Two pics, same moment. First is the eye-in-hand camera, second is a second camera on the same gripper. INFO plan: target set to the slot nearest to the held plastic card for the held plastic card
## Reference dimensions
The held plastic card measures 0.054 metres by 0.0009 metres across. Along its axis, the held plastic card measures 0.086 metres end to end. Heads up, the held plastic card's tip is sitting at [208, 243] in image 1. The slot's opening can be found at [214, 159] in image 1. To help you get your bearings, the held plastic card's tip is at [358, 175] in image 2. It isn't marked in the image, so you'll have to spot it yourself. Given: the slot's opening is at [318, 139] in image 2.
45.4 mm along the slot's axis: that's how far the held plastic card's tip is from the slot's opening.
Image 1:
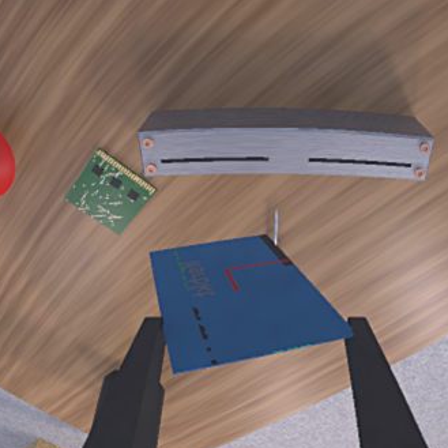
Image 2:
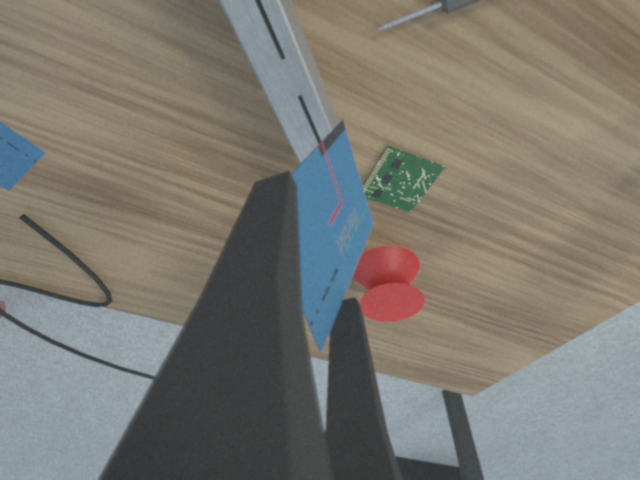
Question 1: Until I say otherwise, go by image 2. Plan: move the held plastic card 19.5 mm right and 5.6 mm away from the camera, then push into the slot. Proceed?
No. That move goes the wrong way. Swing the held plastic card's back end 17° right and 13° away from the camera, pivoting on its tip. Shift the held plastic card 19.5 mm left and 5.6 mm away from the camera. Then guide it straight in.
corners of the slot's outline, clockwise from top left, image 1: [160, 159], [269, 156], [269, 161], [161, 163]
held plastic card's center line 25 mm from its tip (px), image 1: [221, 265]
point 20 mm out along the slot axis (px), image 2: [318, 158]
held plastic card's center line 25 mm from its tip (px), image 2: [344, 198]
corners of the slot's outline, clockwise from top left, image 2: [297, 96], [301, 94], [336, 175], [332, 176]
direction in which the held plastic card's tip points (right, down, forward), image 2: [0.32, -0.51, 0.80]
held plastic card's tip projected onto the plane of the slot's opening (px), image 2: [352, 127]
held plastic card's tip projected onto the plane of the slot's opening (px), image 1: [216, 194]
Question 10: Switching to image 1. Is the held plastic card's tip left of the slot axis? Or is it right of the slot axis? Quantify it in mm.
right, 4.2 mm
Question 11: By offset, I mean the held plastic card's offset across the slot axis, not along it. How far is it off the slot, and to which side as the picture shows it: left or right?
4.2 mm to the right
